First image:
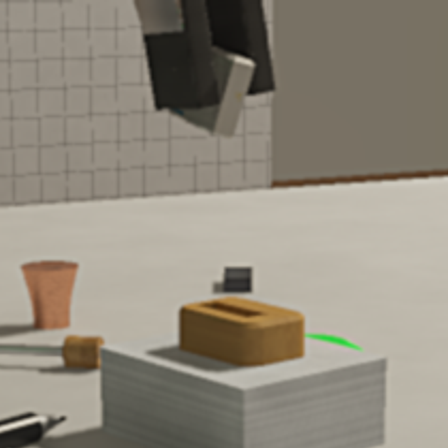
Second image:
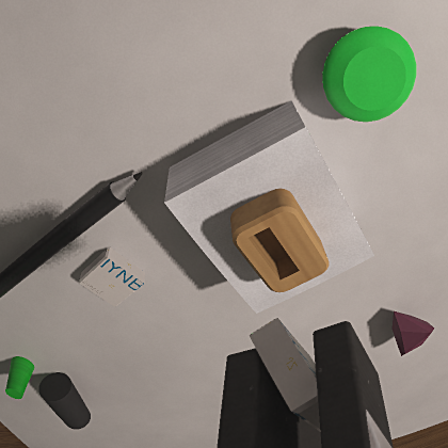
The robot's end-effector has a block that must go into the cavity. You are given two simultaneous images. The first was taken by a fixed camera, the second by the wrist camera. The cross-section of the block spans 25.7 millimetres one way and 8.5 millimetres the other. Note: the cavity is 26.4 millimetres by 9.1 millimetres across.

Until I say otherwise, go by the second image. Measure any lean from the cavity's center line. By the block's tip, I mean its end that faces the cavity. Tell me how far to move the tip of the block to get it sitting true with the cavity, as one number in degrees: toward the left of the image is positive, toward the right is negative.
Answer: -16°
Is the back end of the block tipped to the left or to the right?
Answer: right
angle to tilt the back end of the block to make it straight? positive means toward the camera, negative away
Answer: +6°
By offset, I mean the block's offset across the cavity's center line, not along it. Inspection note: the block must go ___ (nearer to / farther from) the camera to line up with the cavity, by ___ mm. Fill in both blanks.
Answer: Farther from, 16.7 mm
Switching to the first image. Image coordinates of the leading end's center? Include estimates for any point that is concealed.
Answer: [200, 127]
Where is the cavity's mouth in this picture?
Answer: [231, 309]
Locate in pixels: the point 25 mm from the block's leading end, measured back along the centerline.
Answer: [221, 52]
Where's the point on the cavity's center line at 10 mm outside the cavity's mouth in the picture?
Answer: [231, 279]
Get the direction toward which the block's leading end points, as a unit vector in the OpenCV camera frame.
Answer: [-0.28, 0.91, 0.31]
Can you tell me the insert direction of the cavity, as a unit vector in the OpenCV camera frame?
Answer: [0.01, 0.95, 0.32]
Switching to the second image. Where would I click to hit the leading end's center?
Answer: [280, 344]
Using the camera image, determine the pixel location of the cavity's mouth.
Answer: [274, 255]
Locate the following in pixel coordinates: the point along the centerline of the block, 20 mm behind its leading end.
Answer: [315, 401]
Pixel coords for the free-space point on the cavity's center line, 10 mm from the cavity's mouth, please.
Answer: [278, 271]
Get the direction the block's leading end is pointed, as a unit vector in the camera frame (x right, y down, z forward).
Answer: [-0.44, -0.41, 0.80]
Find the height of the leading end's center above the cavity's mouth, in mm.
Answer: 58.1 mm
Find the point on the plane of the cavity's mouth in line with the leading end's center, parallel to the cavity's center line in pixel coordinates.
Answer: [256, 223]
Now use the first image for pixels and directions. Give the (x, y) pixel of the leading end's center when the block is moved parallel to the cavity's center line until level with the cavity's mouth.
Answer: [201, 300]
